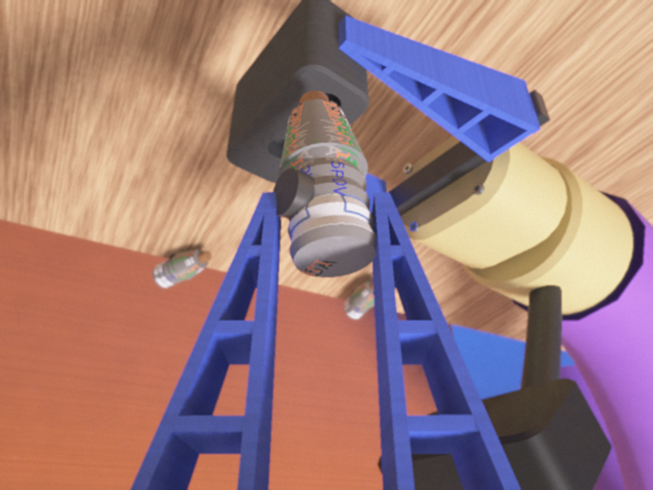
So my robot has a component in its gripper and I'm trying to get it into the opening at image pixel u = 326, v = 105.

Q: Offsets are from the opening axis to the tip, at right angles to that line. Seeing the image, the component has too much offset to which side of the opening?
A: The left
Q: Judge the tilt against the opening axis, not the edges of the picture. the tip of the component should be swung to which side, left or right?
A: right
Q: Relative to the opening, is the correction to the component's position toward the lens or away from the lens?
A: Away from the lens
